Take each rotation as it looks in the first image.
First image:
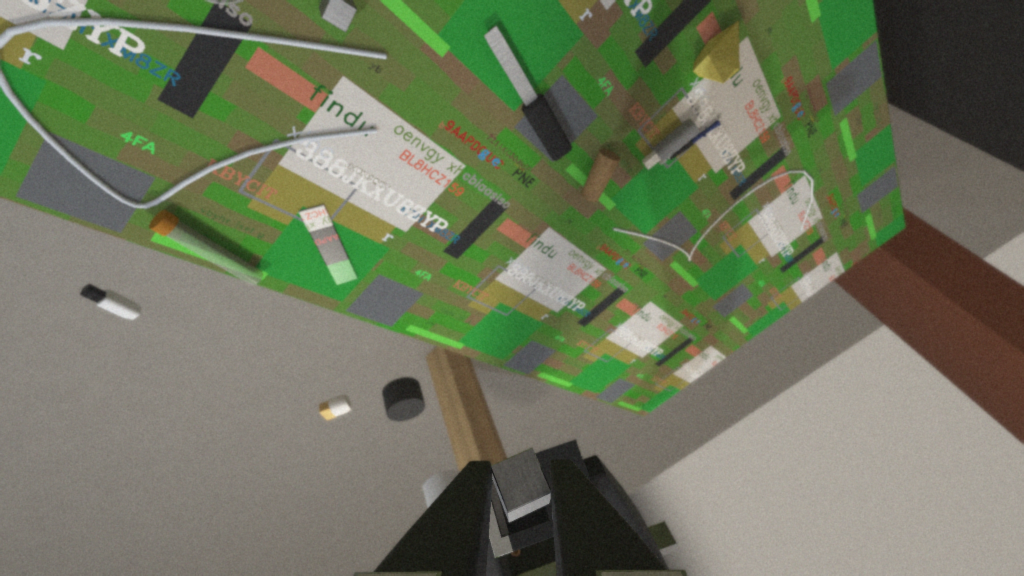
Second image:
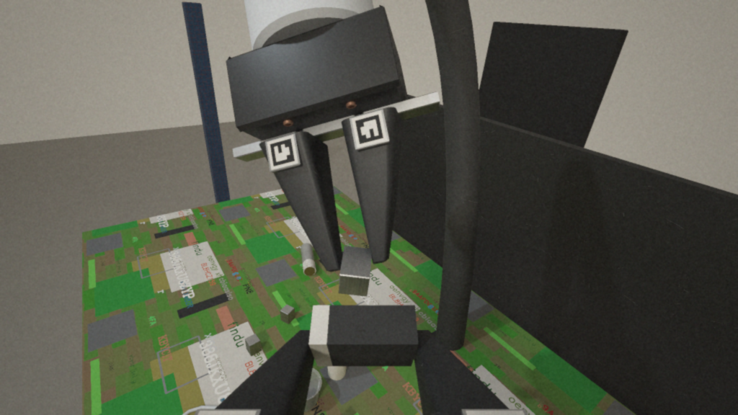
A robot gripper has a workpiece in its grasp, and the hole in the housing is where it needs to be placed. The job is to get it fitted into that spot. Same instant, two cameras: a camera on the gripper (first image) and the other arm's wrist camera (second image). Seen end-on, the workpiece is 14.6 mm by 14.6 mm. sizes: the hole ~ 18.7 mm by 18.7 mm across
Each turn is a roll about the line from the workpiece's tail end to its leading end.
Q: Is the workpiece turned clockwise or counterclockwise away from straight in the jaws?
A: Counterclockwise
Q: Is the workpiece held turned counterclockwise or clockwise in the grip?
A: Counterclockwise
